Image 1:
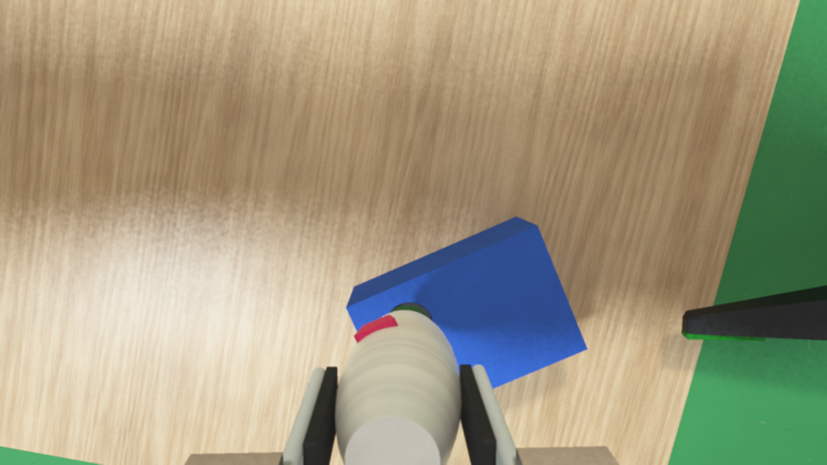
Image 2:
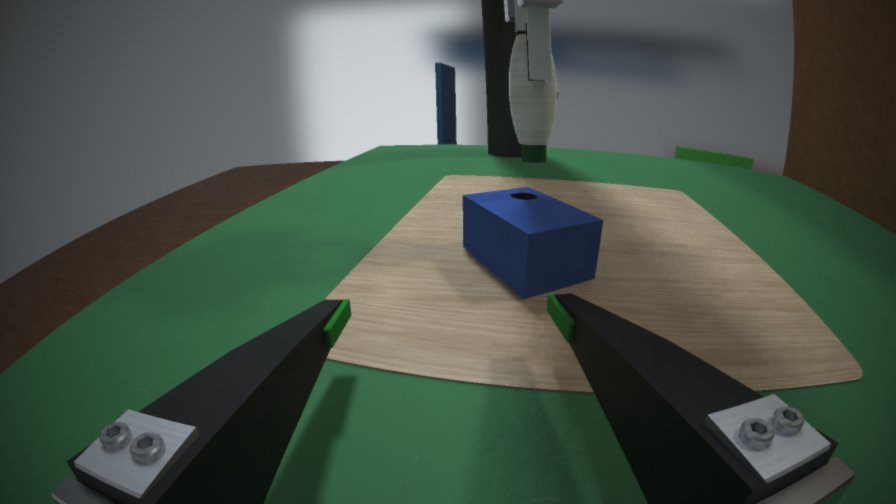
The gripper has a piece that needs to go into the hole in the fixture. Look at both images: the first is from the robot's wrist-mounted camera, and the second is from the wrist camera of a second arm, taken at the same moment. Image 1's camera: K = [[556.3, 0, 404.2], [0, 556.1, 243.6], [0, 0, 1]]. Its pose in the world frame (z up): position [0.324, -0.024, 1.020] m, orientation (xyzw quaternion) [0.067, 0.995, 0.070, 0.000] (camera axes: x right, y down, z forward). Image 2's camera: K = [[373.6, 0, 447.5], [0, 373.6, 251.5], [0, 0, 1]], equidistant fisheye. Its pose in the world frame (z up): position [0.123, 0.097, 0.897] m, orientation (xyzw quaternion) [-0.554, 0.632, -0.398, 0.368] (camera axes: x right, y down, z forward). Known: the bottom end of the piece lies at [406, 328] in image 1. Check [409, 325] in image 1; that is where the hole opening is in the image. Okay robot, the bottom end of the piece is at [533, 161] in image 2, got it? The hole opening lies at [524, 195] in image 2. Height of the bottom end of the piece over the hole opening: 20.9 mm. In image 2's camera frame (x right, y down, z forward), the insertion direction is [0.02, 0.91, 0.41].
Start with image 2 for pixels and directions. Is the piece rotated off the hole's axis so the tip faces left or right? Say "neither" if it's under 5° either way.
neither
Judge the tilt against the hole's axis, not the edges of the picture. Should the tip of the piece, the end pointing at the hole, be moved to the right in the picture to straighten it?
No
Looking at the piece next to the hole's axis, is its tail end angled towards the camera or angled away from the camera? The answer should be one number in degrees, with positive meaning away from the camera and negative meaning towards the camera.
2
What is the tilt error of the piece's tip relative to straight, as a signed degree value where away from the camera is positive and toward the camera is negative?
-2°
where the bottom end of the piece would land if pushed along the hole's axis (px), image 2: [532, 195]
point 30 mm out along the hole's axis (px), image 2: [525, 146]
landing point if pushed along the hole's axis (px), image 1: [406, 310]
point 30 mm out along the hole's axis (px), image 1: [411, 355]
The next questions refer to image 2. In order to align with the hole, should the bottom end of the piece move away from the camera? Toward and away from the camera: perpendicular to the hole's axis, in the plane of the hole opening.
no
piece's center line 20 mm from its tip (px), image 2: [533, 127]
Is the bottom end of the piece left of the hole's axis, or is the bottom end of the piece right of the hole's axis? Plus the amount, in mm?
4.9 mm right
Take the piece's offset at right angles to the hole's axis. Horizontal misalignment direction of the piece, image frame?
right
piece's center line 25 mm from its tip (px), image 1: [403, 358]
